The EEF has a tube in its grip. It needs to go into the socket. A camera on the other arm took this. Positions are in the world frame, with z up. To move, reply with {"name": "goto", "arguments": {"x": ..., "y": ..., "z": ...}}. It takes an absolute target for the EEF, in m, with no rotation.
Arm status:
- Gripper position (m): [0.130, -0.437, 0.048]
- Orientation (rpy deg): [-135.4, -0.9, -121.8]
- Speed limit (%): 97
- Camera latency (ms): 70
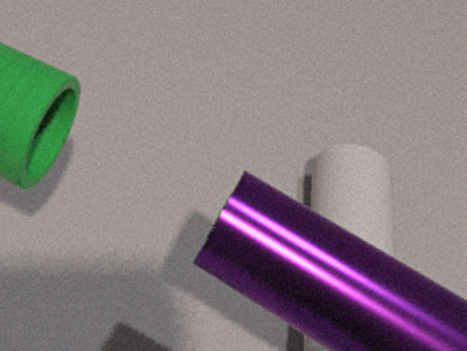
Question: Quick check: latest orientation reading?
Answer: [-135.4, -0.9, -121.8]
